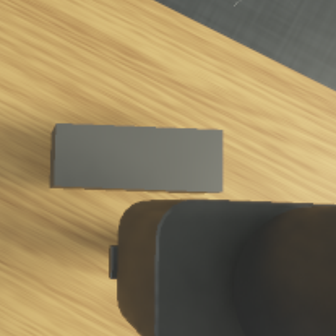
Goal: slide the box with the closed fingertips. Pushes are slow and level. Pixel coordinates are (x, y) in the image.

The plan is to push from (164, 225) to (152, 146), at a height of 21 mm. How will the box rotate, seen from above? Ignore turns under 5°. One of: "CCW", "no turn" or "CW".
CCW
